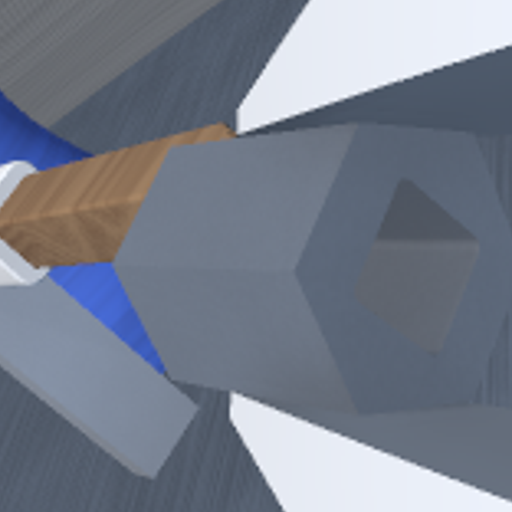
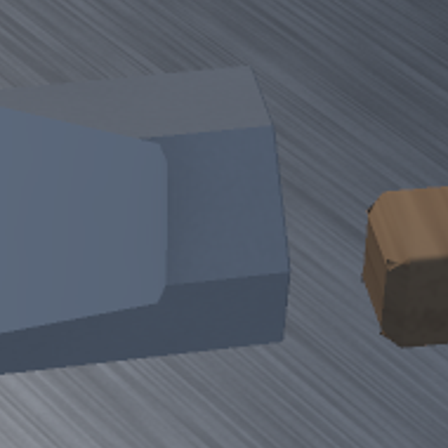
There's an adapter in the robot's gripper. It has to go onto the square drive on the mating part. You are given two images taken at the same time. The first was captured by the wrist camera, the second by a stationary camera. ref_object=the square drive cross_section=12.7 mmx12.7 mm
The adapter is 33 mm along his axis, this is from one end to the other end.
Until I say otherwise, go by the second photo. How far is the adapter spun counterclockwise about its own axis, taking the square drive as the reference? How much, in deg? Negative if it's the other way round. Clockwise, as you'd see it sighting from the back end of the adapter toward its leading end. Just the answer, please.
10
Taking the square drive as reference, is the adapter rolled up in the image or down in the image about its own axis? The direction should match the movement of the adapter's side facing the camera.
Up
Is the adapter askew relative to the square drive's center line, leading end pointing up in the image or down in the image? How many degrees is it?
1° up
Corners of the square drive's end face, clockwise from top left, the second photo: (366, 204), (389, 264), (381, 339), (360, 278)
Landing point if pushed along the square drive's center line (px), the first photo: (184, 265)
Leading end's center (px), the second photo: (268, 204)
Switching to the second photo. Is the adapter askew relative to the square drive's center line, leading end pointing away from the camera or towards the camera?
Towards
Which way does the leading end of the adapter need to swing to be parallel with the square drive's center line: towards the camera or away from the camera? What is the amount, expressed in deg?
3° away
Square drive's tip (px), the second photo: (374, 271)
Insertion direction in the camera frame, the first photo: [-0.52, 0.03, 0.86]
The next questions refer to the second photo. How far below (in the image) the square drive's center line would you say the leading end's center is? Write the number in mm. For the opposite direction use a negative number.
-8.4
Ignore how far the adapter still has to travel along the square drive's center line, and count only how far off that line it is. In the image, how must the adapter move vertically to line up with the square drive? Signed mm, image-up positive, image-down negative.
-8.4 mm
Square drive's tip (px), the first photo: (238, 185)
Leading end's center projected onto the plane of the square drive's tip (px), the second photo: (347, 197)
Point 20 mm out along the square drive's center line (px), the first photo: (335, 168)
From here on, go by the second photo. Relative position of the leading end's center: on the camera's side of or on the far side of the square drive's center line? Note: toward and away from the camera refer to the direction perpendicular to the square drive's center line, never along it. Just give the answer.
Far side
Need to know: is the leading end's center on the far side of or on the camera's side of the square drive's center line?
Far side
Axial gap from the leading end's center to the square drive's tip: 9.1 mm
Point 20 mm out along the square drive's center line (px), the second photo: (192, 289)
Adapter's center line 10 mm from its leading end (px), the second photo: (179, 213)
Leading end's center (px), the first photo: (224, 262)
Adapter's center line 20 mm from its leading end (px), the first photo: (333, 265)
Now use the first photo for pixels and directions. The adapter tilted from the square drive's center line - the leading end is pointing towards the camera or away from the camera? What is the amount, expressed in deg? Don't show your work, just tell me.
1° towards
